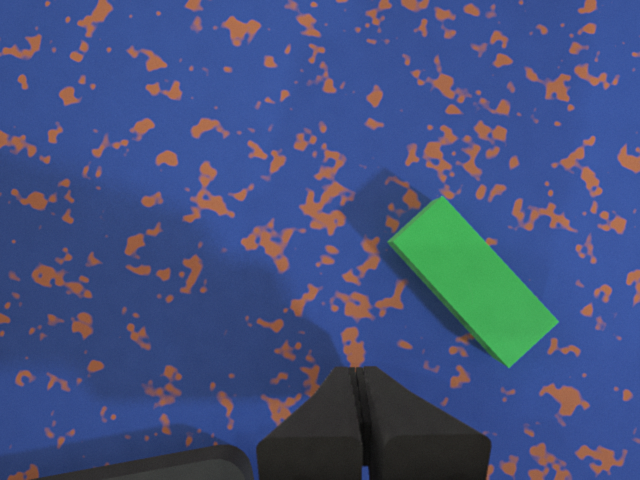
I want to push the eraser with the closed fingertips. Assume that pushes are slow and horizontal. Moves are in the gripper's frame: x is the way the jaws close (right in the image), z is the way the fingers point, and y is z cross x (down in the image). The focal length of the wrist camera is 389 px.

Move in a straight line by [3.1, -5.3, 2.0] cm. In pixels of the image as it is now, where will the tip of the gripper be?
[442, 213]

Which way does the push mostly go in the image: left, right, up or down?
up

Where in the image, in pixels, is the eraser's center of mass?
[468, 280]

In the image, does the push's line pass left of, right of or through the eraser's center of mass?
Left of it

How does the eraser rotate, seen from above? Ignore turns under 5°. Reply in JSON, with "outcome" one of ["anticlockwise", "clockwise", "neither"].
{"outcome": "clockwise"}

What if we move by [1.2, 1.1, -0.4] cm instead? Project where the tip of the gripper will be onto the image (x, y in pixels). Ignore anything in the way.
[393, 419]

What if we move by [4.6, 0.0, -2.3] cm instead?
[530, 440]

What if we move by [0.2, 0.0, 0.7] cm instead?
[358, 371]

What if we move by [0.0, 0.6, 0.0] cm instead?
[355, 400]

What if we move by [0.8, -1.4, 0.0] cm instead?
[379, 350]
